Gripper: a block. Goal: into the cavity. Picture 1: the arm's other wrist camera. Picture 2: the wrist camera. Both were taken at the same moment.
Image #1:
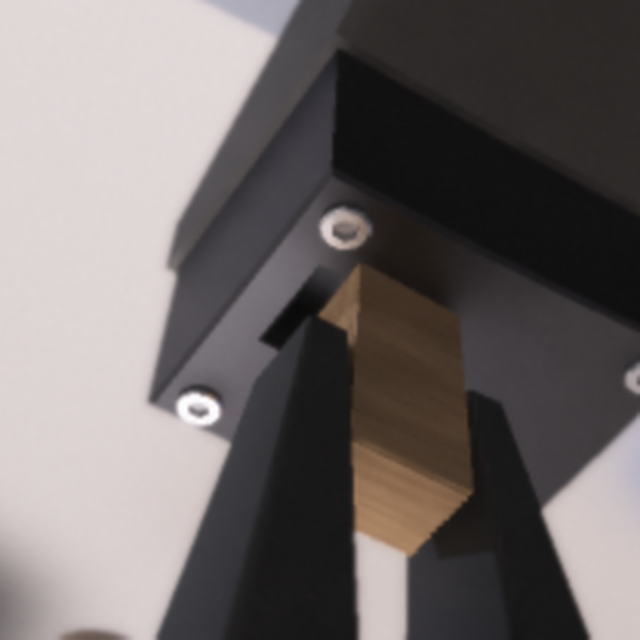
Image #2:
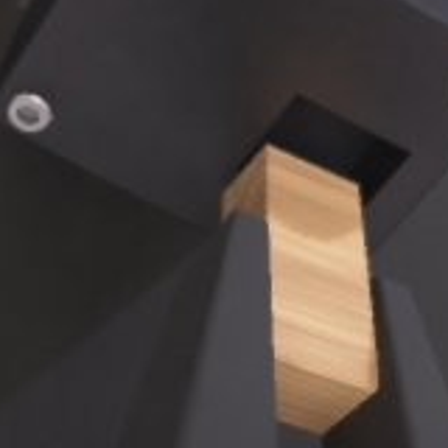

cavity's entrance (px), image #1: (349, 334)
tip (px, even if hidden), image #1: (385, 318)
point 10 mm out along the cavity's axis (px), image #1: (348, 385)
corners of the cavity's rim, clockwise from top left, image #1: (319, 264), (443, 326), (378, 398), (257, 340)
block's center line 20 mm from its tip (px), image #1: (383, 412)
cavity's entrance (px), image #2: (323, 162)
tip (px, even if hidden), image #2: (290, 188)
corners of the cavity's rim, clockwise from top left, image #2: (297, 92), (412, 153), (348, 225), (235, 169)
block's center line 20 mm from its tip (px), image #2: (294, 298)
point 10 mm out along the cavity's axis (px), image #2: (326, 207)
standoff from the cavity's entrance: 1.1 mm
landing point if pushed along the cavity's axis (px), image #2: (290, 183)
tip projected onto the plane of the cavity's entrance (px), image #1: (385, 312)
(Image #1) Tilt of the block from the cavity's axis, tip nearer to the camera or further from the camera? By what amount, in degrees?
6° further
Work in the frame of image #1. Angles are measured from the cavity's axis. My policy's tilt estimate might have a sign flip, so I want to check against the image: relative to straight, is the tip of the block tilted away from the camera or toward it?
The tip is tilted away from the camera.
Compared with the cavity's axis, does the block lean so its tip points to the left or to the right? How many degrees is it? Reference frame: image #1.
1° right
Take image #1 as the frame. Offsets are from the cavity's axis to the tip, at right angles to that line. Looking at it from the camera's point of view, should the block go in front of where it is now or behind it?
behind
